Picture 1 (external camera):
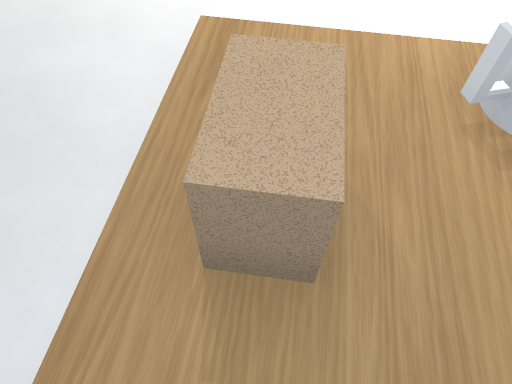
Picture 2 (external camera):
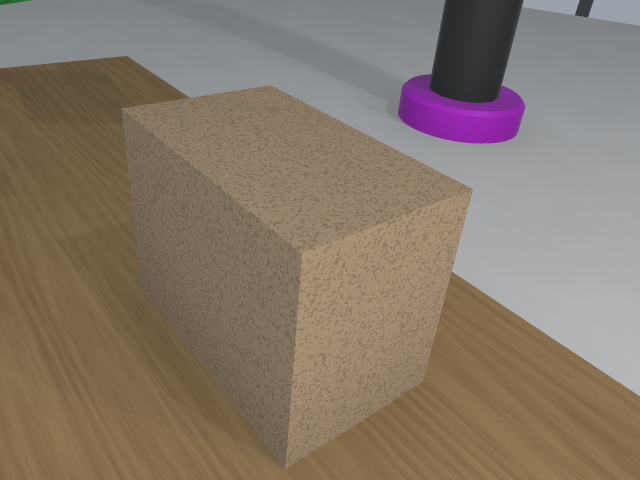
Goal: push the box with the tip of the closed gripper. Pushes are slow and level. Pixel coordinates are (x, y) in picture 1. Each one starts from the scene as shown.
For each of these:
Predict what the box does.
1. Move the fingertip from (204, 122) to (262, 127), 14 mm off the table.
It slides, and turns clockwise by about 20° (seen from above).
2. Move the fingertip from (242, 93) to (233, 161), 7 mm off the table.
It slides, and turns counterclockwise by about 20° (seen from above).
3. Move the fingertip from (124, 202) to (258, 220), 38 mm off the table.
It slides, and turns counterclockwise by about 30° (seen from above).
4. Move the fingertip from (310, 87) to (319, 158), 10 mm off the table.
It slides, and turns clockwise by about 20° (seen from above).
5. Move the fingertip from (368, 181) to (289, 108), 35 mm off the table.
It slides, and turns counterclockwise by about 30° (seen from above).
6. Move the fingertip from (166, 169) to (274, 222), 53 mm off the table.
It slides, and turns counterclockwise by about 35° (seen from above).
